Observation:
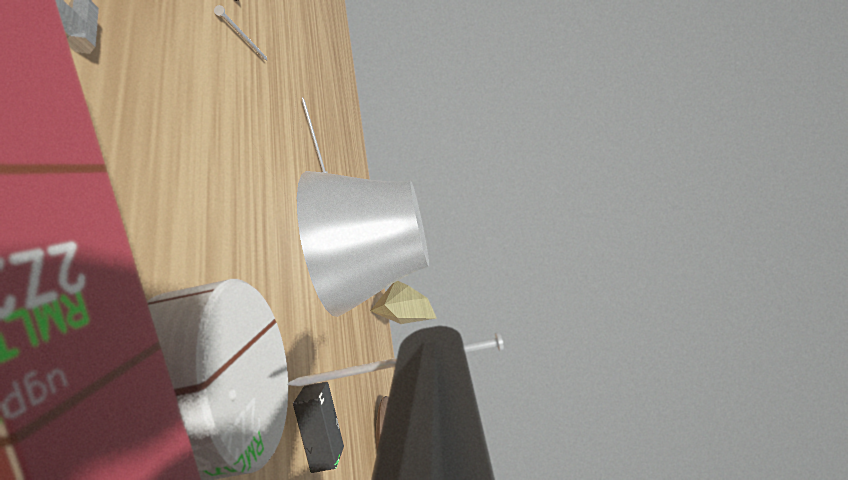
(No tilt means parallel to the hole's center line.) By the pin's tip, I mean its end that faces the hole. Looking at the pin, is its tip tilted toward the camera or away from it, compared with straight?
toward
